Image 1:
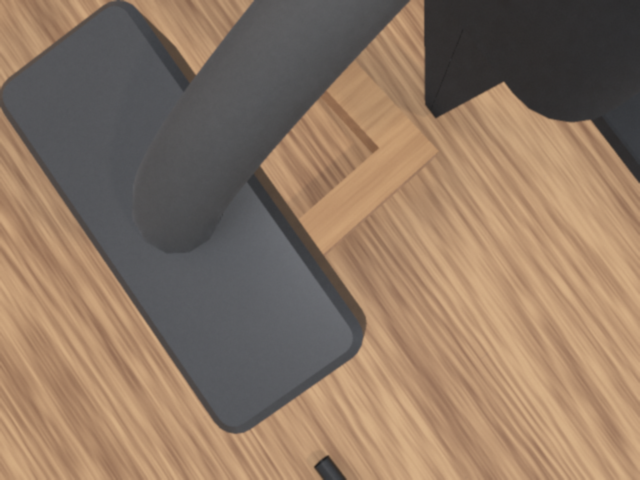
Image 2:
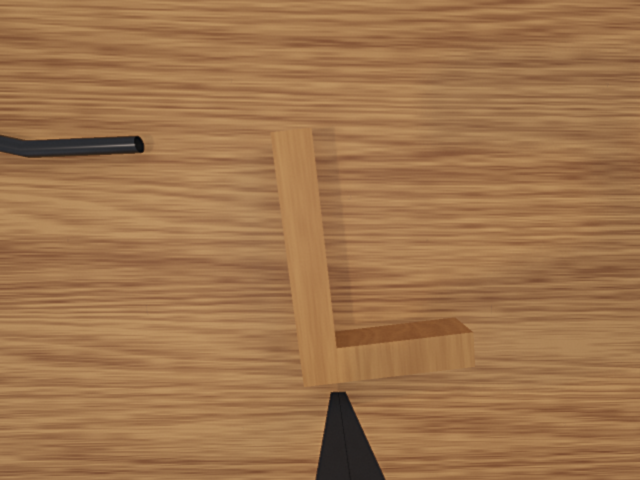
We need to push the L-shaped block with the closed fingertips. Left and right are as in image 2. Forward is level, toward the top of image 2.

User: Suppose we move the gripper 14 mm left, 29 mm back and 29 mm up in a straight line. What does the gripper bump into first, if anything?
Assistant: Nothing
